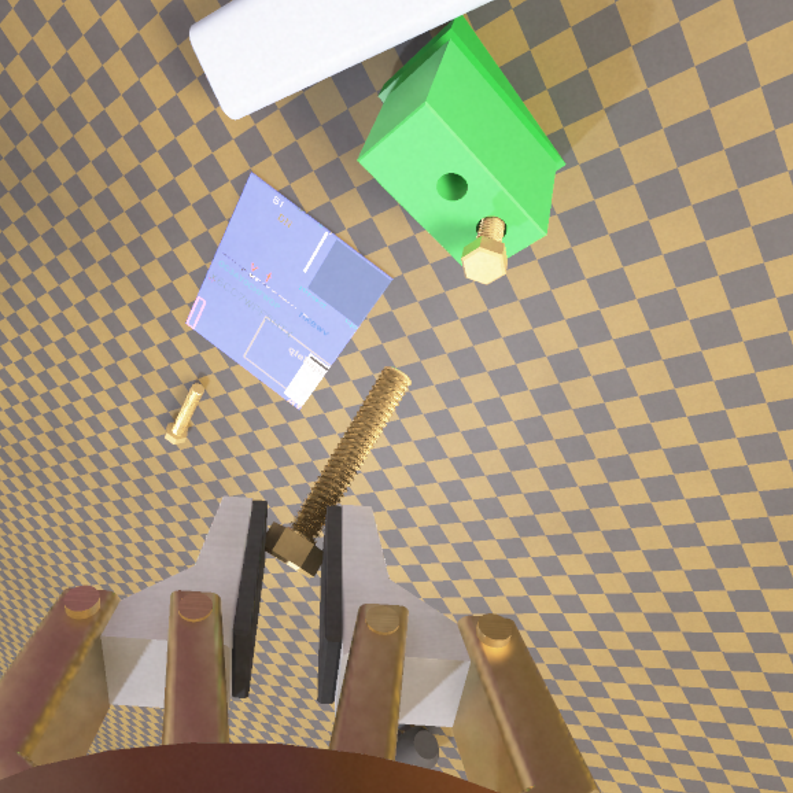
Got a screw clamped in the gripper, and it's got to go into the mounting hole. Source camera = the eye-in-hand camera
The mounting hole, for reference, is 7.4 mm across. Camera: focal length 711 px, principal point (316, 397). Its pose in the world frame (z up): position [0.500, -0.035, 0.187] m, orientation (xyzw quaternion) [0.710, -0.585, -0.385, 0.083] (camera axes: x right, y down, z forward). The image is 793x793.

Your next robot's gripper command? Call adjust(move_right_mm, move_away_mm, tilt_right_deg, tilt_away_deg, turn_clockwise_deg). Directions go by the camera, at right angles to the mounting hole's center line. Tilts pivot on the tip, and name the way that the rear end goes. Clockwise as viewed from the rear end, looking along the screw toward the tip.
adjust(-0.4, -0.7, 14, -23, 0)
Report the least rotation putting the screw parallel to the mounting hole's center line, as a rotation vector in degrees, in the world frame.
[17, 20, 7]
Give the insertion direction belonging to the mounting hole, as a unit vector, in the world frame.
[0.17, 0.18, -0.97]
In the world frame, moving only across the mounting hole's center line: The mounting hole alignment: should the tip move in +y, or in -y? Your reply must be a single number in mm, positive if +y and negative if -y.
0.2
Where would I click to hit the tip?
(397, 374)
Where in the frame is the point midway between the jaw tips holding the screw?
(295, 533)
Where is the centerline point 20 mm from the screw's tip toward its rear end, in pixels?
(342, 467)
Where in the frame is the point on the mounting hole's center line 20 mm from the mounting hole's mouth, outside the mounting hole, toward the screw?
(436, 237)
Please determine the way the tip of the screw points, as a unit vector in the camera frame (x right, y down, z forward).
[0.52, -0.83, 0.23]
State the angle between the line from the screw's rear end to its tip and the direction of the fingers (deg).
50
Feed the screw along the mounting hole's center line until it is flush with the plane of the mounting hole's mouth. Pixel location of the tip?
(452, 190)
